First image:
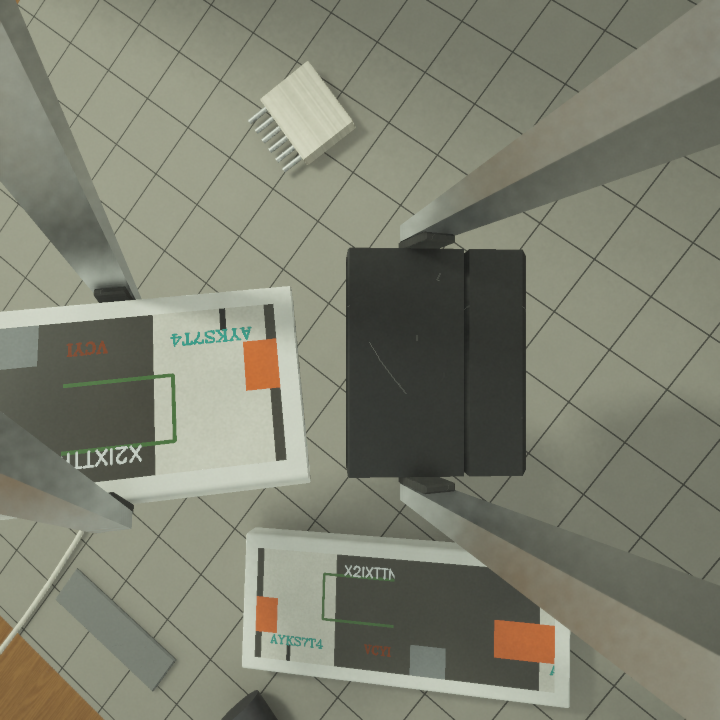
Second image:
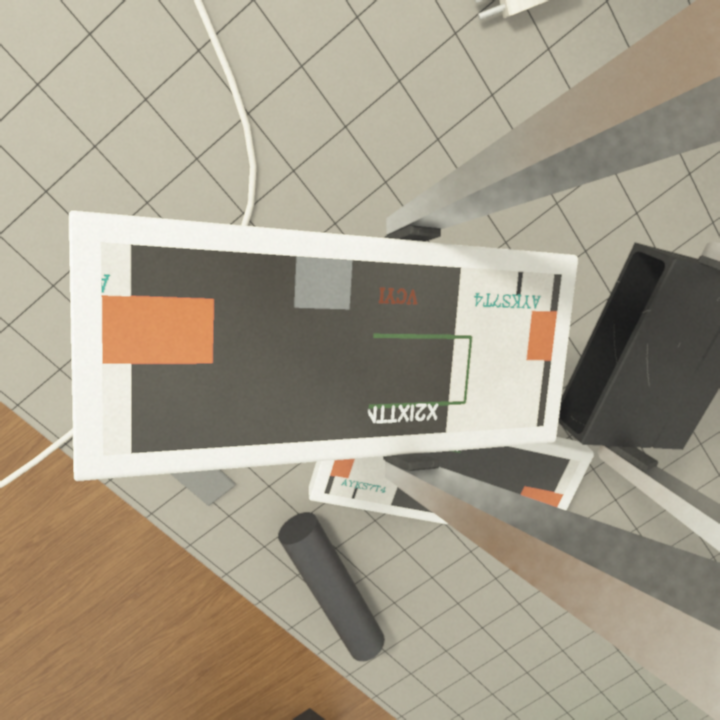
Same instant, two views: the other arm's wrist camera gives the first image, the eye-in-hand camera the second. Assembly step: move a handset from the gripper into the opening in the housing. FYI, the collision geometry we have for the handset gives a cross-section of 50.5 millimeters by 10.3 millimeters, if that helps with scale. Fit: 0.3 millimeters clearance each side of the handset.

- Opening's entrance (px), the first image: (346, 362)
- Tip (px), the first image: (300, 381)
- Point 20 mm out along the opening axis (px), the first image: (265, 362)
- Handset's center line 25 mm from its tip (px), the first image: (202, 392)
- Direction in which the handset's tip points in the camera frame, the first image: [0.99, -0.10, 0.09]
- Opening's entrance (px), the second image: (606, 346)
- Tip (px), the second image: (553, 349)
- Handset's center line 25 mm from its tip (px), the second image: (477, 348)
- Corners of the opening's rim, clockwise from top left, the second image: (635, 249), (667, 262), (580, 436), (556, 415)
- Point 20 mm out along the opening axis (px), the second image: (549, 337)
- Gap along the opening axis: 11.6 mm
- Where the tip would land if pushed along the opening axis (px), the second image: (585, 353)
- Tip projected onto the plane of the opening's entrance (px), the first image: (345, 381)
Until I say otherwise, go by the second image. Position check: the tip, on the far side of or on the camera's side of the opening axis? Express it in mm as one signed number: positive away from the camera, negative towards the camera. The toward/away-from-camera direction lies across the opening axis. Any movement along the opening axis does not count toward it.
+6.9
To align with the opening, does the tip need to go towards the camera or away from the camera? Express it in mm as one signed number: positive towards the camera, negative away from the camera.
+6.9
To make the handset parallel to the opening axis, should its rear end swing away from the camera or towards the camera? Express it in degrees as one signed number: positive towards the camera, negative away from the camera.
0
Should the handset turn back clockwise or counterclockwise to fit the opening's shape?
clockwise
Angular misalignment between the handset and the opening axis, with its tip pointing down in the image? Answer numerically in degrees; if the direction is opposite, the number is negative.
-6
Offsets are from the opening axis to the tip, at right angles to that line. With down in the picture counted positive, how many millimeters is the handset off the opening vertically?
2.8 mm
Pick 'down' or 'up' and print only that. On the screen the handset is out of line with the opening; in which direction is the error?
down
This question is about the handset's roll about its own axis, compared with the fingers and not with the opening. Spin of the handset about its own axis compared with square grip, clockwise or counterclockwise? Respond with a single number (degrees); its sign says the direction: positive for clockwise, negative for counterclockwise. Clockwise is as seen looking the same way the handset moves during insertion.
+9
